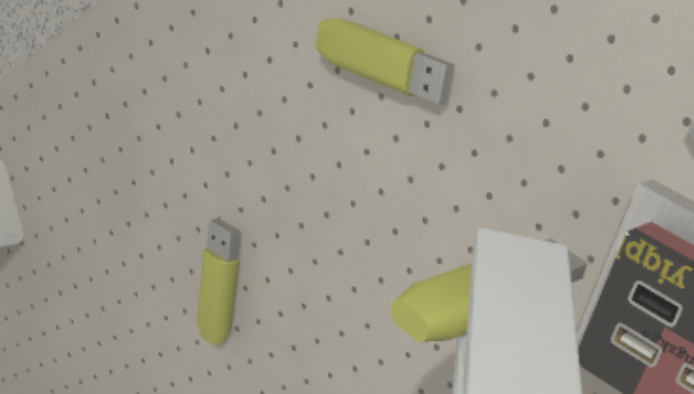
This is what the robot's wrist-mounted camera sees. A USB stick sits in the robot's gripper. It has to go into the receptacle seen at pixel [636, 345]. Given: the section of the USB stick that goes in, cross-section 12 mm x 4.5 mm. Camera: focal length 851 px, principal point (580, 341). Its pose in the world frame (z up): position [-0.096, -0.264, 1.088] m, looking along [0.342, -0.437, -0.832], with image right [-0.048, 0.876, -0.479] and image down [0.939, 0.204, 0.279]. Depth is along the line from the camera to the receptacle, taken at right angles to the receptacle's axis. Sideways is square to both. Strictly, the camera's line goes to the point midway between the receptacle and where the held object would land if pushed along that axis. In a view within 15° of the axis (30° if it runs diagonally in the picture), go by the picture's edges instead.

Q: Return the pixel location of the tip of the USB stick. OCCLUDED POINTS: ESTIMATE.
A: (566, 258)
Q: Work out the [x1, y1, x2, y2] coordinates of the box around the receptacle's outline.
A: [613, 325, 659, 364]
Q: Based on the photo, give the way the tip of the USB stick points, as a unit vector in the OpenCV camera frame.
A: [0.61, -0.32, 0.72]
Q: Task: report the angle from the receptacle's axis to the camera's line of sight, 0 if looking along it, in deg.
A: 31
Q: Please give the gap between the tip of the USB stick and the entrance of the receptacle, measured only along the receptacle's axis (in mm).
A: 19.9
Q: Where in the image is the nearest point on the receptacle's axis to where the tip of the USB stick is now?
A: (601, 368)
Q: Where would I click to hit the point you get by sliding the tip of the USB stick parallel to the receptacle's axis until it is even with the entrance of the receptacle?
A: (605, 242)
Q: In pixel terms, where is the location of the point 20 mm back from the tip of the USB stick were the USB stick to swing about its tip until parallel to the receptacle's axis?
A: (521, 276)
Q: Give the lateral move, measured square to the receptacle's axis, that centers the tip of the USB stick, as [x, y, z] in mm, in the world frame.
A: [25.7, 10.9, 0.0]
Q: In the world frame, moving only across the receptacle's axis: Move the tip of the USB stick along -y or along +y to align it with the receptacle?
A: +y
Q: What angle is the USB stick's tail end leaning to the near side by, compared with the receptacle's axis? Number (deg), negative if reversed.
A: -10
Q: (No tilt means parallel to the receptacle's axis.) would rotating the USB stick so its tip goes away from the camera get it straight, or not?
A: yes
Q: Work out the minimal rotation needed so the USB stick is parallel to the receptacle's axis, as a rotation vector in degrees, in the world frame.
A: [-9, -5, 0]
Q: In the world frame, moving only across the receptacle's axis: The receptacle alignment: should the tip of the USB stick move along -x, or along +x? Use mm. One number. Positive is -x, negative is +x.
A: -25.7
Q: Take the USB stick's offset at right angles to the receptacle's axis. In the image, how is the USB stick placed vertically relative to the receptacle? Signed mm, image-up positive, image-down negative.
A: +27.3 mm
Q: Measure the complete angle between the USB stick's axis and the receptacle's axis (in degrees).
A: 10
